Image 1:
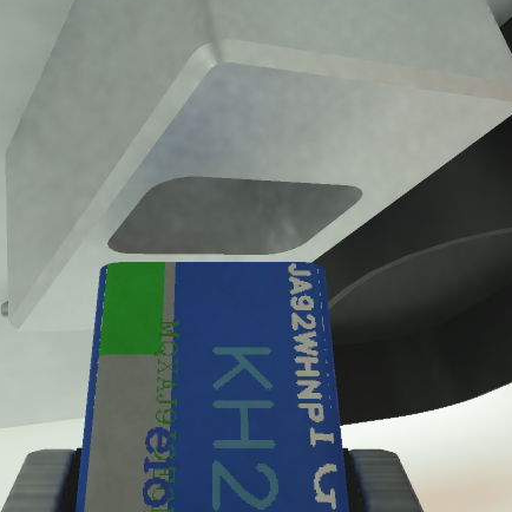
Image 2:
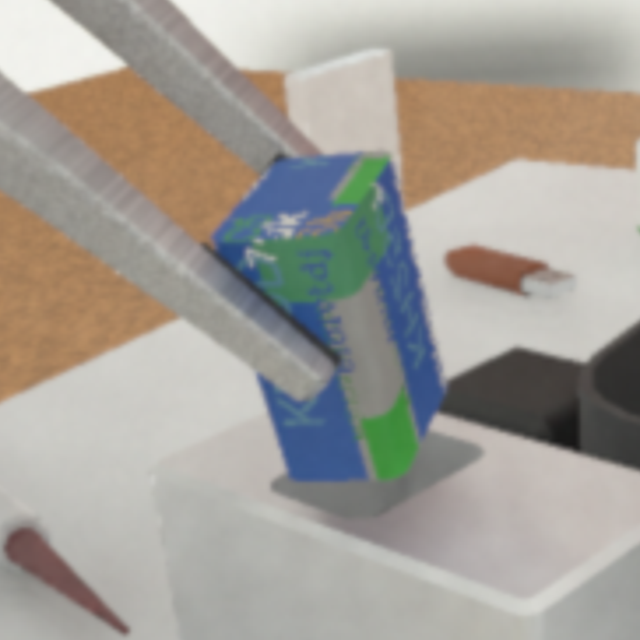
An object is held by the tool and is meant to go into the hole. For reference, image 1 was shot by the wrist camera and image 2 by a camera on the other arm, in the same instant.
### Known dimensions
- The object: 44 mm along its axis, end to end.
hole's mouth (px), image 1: (235, 220)
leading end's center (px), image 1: (212, 294)
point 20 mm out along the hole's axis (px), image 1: (263, 357)
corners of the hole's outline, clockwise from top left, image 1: (161, 174), (376, 187), (290, 255), (97, 253)
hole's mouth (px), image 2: (379, 468)
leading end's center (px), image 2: (370, 428)
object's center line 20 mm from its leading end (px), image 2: (341, 327)
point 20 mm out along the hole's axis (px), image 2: (368, 363)
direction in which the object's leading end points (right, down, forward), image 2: [0.18, 0.82, 0.55]
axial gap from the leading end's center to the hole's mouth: 10.0 mm
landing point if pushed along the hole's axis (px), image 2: (375, 481)
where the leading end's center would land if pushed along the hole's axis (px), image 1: (201, 229)

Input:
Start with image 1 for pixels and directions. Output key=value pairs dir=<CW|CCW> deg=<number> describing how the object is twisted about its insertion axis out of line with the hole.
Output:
dir=CCW deg=25

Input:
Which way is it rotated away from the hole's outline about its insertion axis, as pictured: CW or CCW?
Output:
CCW

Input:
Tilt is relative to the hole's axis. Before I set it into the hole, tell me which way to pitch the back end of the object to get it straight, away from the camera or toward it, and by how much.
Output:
Away from the camera by 6°

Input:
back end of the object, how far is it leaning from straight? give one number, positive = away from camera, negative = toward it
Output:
-6°

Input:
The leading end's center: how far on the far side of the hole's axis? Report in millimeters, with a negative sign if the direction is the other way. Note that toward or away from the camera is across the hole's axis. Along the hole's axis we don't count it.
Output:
0.7

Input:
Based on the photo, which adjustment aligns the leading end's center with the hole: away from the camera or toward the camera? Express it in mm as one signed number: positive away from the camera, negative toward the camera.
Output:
-0.7

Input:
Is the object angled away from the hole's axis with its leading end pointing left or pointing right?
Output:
right

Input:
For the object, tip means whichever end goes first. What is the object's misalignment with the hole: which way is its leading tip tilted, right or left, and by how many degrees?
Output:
Right, 9 degrees

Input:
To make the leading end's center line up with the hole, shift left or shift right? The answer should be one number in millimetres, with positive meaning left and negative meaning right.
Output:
-5.3

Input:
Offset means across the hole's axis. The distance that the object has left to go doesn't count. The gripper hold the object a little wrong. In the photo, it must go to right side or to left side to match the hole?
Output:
Right side

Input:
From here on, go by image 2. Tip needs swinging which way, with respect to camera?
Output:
Toward the camera.

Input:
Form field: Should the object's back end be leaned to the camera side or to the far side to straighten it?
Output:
The back end should be leaned 7° to the far side.

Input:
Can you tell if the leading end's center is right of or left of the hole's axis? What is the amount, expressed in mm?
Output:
0.9 mm left

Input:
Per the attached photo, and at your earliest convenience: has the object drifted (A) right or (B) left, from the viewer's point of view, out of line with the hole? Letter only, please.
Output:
B
